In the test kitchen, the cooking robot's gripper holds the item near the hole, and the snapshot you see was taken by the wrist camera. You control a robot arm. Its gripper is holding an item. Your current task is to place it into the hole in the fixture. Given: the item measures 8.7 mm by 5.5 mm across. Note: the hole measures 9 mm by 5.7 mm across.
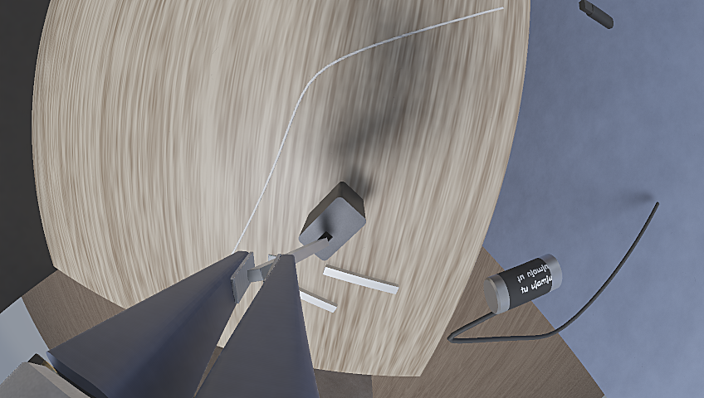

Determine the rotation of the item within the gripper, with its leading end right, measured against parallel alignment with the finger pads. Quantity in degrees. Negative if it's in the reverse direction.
+18.2

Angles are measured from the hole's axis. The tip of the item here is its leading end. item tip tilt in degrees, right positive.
19.6

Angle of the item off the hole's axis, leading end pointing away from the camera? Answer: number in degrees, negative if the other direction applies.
+9.9

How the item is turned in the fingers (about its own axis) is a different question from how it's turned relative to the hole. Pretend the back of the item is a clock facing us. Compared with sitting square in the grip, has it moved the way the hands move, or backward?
It has moved backward, 19.0°.

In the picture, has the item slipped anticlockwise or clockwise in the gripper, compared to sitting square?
anticlockwise

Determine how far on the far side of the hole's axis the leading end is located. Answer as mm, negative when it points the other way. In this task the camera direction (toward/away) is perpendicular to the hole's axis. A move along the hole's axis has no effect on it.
-1.9

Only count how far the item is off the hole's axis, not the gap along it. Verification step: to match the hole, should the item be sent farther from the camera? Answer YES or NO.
YES

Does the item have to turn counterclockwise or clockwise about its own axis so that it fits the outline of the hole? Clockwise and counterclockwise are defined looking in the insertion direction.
Counterclockwise

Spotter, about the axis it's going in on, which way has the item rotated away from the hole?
Clockwise
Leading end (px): (322, 242)
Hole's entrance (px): (325, 238)
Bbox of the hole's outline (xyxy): [317, 231, 332, 245]
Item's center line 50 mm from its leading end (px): (283, 261)
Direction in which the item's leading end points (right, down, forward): [0.29, -0.04, 0.96]
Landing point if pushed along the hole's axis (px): (324, 235)
